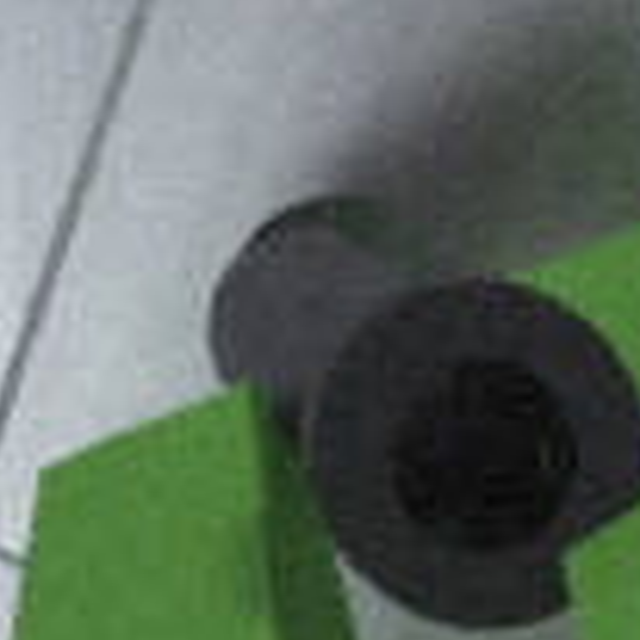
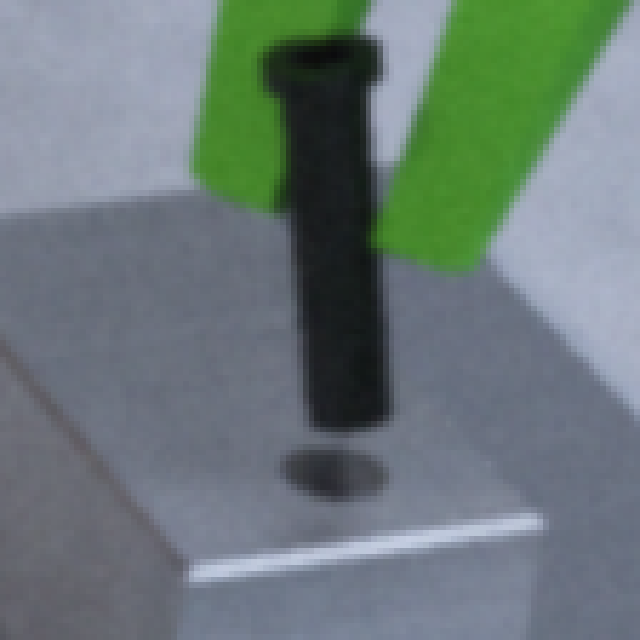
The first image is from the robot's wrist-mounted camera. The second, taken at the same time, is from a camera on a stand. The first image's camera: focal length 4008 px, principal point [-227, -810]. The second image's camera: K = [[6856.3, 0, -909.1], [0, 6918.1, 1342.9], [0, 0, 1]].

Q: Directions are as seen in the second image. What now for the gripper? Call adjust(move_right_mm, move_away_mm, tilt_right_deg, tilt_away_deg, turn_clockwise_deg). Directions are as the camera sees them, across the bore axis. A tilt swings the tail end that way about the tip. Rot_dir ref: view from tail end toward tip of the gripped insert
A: adjust(-0.5, 1.1, 12, -4, 0)
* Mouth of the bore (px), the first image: [342, 312]
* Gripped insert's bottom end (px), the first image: [305, 330]
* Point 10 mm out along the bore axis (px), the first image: [332, 368]
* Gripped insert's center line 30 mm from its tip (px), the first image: [473, 448]
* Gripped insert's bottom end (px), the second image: [349, 415]
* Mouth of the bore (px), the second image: [334, 473]
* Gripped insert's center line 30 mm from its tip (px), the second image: [322, 68]
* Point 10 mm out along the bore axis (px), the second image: [351, 365]
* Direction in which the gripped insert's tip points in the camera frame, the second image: [0.17, 0.84, 0.52]
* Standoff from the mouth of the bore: 6.1 mm
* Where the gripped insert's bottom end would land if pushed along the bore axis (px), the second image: [339, 480]
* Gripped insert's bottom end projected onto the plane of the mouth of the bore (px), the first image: [312, 297]

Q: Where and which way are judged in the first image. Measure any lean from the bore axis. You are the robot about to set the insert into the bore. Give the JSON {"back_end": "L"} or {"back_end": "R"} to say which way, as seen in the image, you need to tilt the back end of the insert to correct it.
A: {"back_end": "L"}

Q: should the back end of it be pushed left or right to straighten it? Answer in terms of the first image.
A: left
